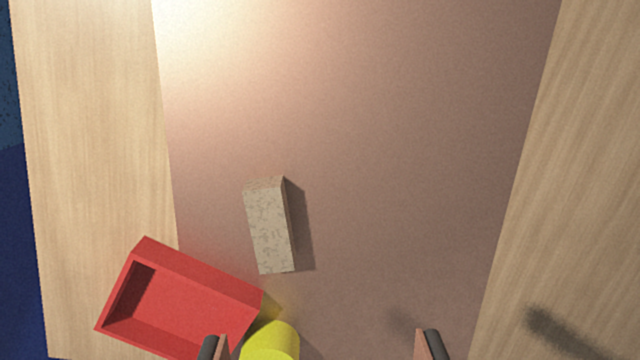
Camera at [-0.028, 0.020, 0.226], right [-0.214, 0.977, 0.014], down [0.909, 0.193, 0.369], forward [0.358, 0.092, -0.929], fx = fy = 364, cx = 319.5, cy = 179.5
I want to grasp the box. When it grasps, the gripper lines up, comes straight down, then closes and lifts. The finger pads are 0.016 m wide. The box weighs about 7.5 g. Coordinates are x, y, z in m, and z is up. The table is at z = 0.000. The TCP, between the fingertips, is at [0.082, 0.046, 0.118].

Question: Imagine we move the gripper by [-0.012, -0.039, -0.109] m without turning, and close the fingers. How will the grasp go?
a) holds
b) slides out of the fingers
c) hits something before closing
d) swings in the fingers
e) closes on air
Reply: a

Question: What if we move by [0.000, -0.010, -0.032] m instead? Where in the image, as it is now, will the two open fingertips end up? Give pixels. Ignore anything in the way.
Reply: [223, 289] and [376, 285]

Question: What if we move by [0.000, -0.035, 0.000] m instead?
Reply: [137, 334] and [326, 329]

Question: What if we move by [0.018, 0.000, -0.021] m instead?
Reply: [234, 341] and [390, 336]
